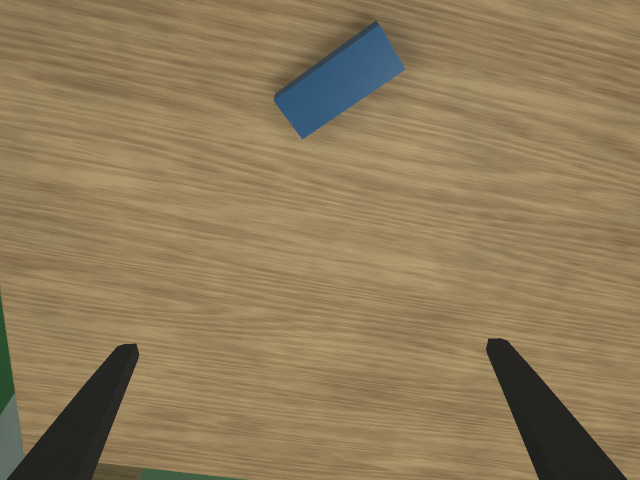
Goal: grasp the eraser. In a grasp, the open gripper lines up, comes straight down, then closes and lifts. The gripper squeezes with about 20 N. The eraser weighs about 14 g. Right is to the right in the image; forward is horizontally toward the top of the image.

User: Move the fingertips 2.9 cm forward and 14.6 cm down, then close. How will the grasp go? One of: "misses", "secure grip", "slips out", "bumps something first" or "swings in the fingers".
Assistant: secure grip
